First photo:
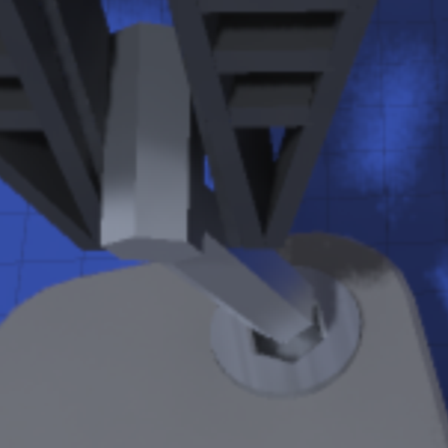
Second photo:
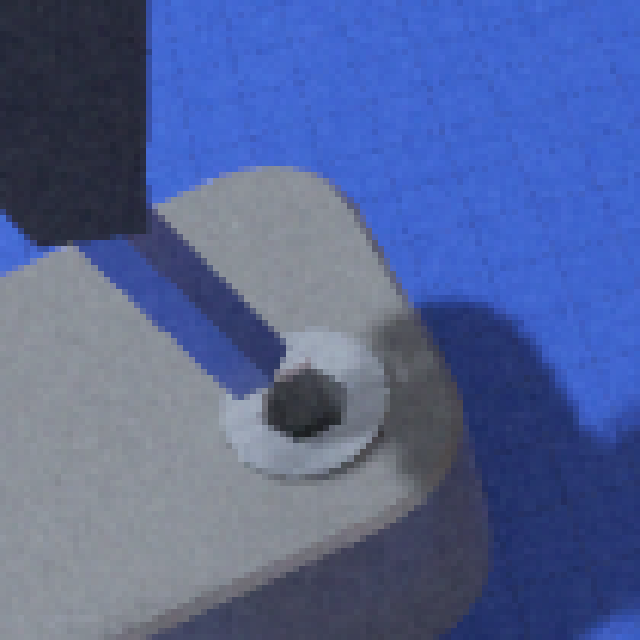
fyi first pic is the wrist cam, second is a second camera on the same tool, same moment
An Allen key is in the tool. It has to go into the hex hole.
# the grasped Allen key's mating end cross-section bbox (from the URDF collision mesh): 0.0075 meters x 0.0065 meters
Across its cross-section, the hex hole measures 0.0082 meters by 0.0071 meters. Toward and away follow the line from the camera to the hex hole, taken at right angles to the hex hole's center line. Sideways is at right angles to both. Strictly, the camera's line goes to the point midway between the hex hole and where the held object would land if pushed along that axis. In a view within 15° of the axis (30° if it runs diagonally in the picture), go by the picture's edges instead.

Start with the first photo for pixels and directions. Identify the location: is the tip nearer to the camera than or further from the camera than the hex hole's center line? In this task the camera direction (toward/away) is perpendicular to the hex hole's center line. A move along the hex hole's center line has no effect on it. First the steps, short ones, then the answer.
The first photo: tip at (282,308), hex hole at (285,327)
The second photo: tip at (256,366), hex hole at (304,400)
Let g be the gap along the axis, d the offset away from the first photo's camera, and s the offset to the right in the first photo
s ≈ 0.1 mm
In the first photo it looks 1.9 mm out along the axis: 0.55 g + 0.83 d = 1.9
In the second photo it looks -2.9 mm across the axis (right is positive): 1.0 d + 0.06 s = -2.9
Solving: g = 7.8 mm, d = -2.9 mm
=> Nearer

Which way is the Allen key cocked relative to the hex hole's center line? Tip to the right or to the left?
Right

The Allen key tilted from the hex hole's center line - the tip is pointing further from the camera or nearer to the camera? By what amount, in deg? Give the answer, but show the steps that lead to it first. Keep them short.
Tip at (282,308)
30 mm back along its center line: (180,223)
If it were straight, that would be at (238,104)
The difference has a component of 89.0 px nearer to the camera
At about 9.72 px/mm, that's 89.0 / 9.72 = 9.2 mm
Its back end leans asin(9.2 / 30) = 18° that way, so its tip points further from the camera
=> Further, 18°

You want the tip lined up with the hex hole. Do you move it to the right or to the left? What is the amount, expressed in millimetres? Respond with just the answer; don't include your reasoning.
Left, 0.1 mm

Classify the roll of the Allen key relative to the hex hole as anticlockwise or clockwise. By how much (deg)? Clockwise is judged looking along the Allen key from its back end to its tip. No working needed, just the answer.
Clockwise, 15°

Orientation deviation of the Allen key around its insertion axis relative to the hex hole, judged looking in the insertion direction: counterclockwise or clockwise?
clockwise
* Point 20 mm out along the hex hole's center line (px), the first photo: (260,211)
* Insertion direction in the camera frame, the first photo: [-0.02, 0.51, 0.86]
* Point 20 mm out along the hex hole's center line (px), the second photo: (254,268)
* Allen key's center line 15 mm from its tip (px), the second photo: (153,266)
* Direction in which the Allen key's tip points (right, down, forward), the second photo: [0.49, 0.56, 0.67]
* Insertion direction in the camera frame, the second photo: [0.14, 0.57, 0.81]
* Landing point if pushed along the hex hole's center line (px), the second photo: (276,414)
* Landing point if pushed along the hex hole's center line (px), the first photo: (291,349)
